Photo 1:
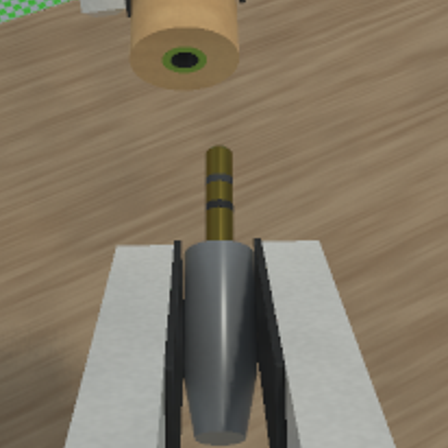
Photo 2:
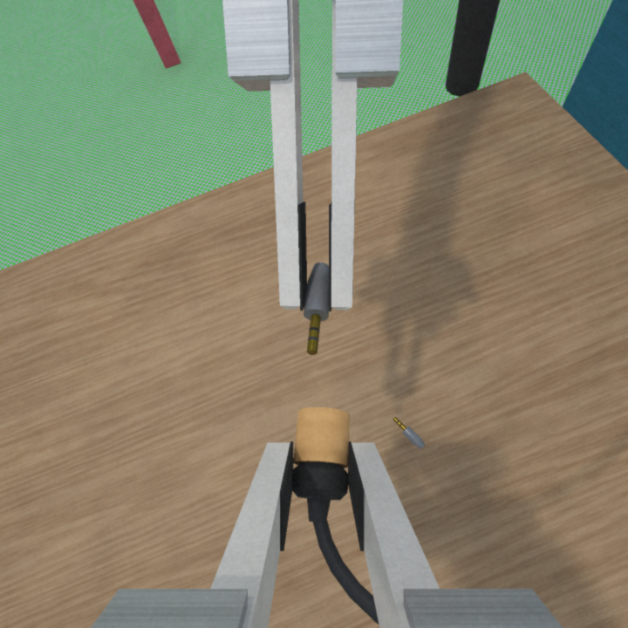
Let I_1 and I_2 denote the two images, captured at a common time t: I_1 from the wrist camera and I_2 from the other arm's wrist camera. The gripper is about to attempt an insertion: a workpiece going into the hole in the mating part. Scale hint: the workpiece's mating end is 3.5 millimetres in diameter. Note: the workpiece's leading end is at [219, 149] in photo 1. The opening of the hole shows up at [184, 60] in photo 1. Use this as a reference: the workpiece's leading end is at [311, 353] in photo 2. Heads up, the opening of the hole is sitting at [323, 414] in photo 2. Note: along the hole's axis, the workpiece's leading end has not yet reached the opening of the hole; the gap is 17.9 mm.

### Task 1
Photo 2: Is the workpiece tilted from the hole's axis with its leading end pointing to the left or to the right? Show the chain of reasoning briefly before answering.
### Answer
Leading end at [311, 353]
30 mm back along its center line: [320, 276]
If it were straight, that would be at [317, 275]
The difference has a component of 2.4 px to the right
At about 2.8 px/mm, that's 2.4 / 2.8 = 0.9 mm
Its back end leans asin(0.9 / 30) = 2° that way, so its leading end points to the left
Answer: left

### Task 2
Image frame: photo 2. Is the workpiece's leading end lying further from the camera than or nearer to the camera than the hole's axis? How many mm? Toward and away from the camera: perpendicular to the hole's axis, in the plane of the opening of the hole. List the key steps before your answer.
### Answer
Photo 2: leading end at [311, 353], hole at [323, 414]
Photo 1: leading end at [219, 149], hole at [184, 60]
Let g be the gap along the axis, d the offset away from photo 2's camera, and s the offset to the right in photo 2
s ≈ -5.0 mm
In photo 2 it looks 18.6 mm out along the axis: 0.97 g - 0.23 d = 18.6
In photo 1 it looks 11.6 mm out along the axis: 0.82 g + 0.56 d + 0.07 s = 11.6
Solving: g = 18.0 mm, d = -5.0 mm
Answer: nearer, 5.0 mm

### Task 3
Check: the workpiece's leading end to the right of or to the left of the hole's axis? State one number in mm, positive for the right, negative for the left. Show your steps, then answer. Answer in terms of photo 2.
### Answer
Leading end at [311, 353], hole at [323, 414]
Gap along the axis ≈ 17.9 mm
Pushed straight in, it lands at [307, 408]
Its miss has a component of 16.4 px to the left
Scale that way ≈ 3.27 px/mm
Offset = 16.4 / 3.27 = 5.0 mm
Answer: -5.0

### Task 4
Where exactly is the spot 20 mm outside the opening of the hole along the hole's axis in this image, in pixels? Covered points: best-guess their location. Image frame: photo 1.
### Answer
[185, 185]

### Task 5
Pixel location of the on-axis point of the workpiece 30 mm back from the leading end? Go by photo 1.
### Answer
[220, 397]

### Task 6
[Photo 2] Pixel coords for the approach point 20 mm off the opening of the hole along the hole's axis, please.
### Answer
[327, 354]

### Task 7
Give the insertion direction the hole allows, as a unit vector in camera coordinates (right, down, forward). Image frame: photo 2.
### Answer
[-0.07, 0.89, -0.46]

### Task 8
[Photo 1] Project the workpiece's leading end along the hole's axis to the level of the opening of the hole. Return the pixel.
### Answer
[215, 37]

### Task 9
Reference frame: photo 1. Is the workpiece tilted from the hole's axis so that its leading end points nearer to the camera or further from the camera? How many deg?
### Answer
nearer, 1°

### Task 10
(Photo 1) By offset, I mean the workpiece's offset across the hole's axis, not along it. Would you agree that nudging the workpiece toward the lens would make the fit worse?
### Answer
Yes

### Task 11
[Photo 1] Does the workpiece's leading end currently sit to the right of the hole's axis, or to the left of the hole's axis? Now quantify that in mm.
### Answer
right, 4.5 mm
